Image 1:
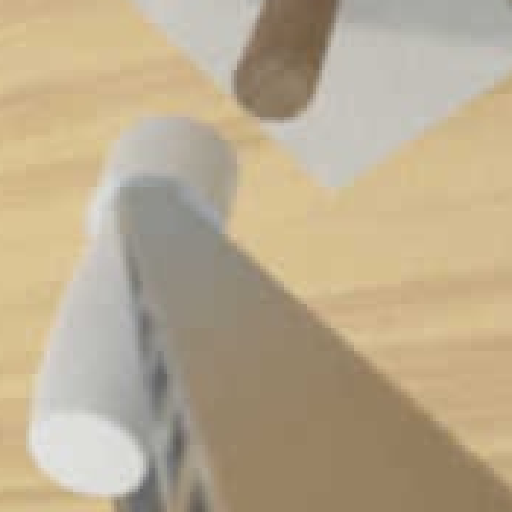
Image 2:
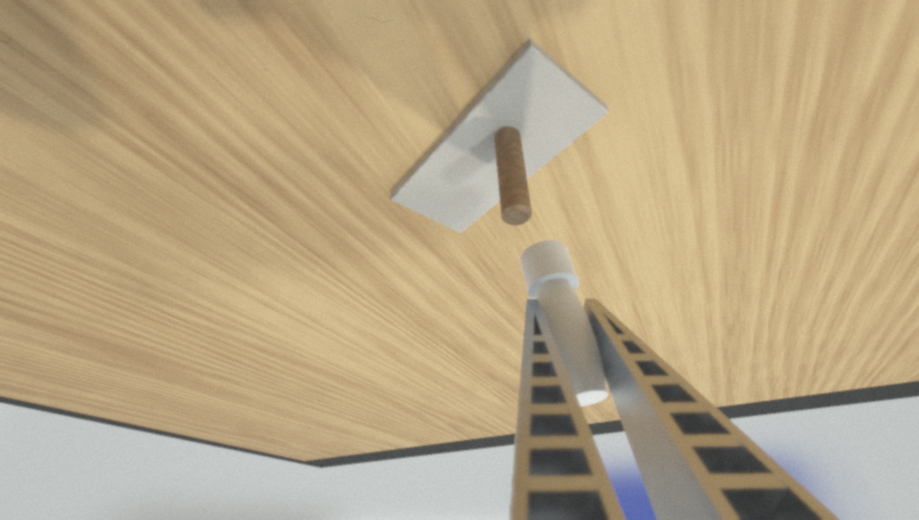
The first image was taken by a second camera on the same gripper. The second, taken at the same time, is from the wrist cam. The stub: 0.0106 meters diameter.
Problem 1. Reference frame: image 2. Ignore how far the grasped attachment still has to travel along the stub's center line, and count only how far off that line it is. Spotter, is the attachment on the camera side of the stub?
No
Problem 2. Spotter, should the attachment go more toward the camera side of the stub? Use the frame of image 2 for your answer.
Yes
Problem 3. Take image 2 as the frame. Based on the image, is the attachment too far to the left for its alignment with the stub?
No
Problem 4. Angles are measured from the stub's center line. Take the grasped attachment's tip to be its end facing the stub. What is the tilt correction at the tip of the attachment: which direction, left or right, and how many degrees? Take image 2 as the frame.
Right, 6°
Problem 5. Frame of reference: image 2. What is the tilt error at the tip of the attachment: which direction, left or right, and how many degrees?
Left, 6°
